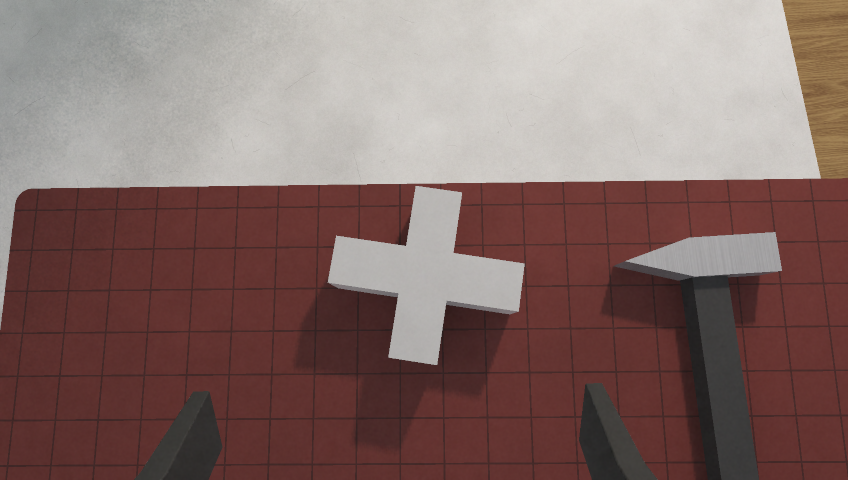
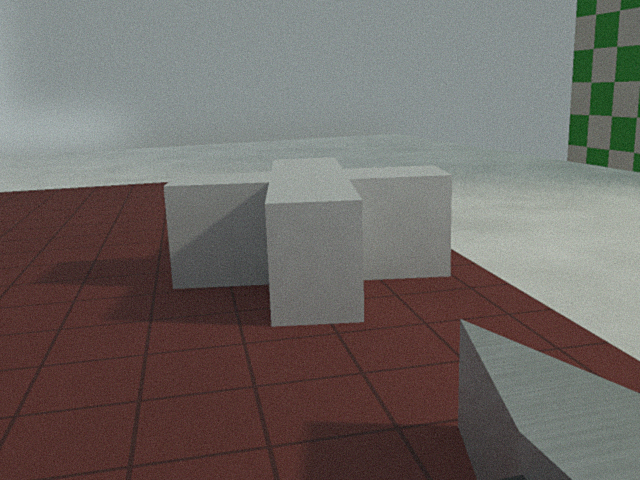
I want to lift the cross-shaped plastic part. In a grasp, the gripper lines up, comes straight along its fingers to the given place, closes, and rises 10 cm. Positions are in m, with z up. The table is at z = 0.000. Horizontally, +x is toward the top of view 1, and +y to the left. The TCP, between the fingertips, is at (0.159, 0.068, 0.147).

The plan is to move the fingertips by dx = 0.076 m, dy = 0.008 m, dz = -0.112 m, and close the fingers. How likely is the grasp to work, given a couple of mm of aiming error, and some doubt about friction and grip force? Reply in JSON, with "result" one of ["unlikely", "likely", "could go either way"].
{"result": "could go either way"}
